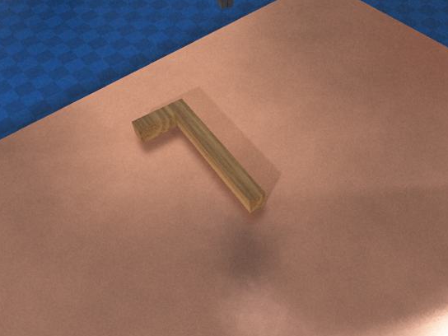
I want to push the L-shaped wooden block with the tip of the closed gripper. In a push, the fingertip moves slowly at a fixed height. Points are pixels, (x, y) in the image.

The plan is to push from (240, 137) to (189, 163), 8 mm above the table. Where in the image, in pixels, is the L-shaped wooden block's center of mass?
(200, 144)

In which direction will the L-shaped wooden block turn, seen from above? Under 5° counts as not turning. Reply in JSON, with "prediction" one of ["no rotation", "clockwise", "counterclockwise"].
{"prediction": "clockwise"}
